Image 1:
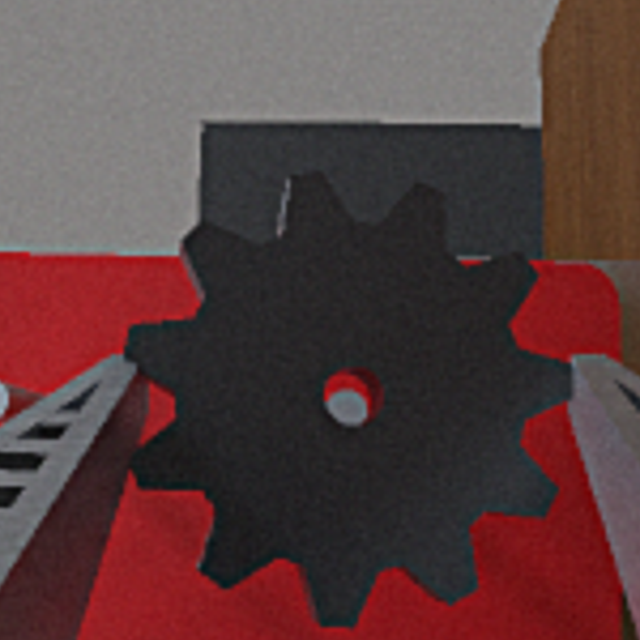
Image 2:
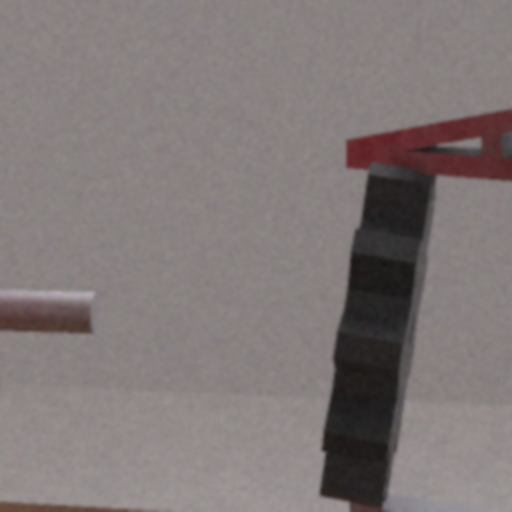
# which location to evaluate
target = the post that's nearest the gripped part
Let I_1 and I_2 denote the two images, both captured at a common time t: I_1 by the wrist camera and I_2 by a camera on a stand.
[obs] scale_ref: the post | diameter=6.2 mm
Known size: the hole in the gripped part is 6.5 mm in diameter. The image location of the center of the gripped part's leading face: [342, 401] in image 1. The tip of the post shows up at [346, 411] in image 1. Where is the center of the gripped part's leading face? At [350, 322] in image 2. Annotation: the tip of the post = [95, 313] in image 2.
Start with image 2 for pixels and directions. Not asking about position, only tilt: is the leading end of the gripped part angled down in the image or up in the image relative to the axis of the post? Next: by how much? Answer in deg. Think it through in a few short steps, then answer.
Leading end at [350, 322]
10 mm back along its center line: [420, 334]
If it were straight, that would be at [420, 324]
The difference has a component of 10.3 px down in the image
At about 7.0 px/mm, that's 10.3 / 7.0 = 1.5 mm
Its back end leans asin(1.5 / 10) = 9° that way, so its leading end points up in the image
So: 9° up
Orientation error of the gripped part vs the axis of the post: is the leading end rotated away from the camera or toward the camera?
Toward
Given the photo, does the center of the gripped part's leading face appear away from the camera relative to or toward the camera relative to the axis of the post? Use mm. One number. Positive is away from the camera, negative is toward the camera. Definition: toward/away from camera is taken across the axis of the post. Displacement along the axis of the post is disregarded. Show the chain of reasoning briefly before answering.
Leading end at [350, 322], post at [95, 313]
Gap along the axis ≈ 38.5 mm
Pushed straight on, it lands at [93, 314]
Its miss has a component of 1.8 px toward the camera
Scale that way ≈ 1.57 px/mm
Offset = 1.8 / 1.57 = 1.1 mm
So: -1.1
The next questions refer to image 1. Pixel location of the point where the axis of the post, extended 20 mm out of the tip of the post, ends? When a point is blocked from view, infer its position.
[344, 402]
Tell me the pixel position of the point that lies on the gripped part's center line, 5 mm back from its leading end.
[349, 398]
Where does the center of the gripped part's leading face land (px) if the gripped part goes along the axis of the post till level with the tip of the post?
[346, 419]
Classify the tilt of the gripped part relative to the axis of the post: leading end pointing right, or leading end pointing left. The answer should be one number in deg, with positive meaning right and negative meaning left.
-9
